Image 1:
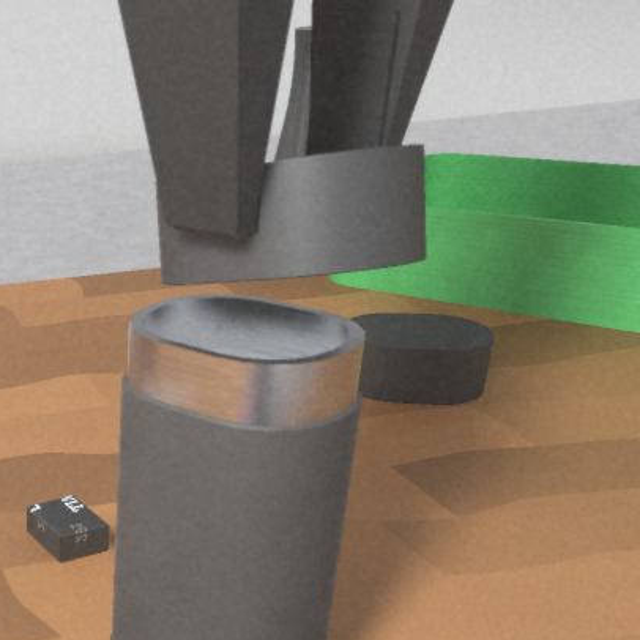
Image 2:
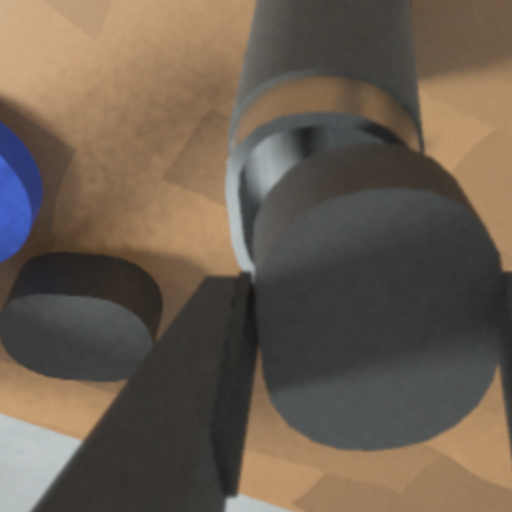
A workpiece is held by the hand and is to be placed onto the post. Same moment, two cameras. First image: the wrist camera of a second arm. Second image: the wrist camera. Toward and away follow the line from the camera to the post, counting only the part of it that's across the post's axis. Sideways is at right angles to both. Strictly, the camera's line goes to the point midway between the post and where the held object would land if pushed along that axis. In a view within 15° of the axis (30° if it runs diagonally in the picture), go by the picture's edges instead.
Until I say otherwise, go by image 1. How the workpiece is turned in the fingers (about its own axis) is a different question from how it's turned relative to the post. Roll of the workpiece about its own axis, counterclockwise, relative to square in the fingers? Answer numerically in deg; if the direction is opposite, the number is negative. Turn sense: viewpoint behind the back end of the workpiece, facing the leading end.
1
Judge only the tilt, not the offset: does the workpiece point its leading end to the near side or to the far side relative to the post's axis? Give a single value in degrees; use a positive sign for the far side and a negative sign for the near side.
-13
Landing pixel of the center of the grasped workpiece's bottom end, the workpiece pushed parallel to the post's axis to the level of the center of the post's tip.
(282, 320)
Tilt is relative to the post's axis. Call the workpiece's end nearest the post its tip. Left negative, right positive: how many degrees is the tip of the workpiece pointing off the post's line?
8°
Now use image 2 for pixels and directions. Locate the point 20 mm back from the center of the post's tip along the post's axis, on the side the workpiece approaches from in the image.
(322, 288)
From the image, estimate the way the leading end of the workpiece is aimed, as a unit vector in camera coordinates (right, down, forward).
[-0.15, -0.48, 0.86]
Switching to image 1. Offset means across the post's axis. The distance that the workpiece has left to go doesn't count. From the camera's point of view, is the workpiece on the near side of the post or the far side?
The far side.
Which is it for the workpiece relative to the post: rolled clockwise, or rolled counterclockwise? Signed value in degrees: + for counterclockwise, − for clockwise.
1
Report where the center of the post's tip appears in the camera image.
(242, 325)
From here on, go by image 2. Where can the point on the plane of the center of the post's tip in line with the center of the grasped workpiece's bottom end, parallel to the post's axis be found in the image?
(365, 236)
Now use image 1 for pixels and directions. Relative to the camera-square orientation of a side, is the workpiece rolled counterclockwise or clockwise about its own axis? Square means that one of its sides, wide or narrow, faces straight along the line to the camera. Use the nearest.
Clockwise
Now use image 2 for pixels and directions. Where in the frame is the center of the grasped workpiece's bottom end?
(365, 271)
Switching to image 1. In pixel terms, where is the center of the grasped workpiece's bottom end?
(287, 271)
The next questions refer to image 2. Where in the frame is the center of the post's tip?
(325, 218)
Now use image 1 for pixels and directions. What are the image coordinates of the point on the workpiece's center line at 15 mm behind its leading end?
(284, 197)
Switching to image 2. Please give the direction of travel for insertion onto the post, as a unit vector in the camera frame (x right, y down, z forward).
[-0.02, -0.68, 0.74]
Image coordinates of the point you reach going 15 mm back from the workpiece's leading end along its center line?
(377, 311)
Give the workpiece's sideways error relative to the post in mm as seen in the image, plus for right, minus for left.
+7.7 mm
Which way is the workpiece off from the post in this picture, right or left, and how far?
Right, 7.7 mm
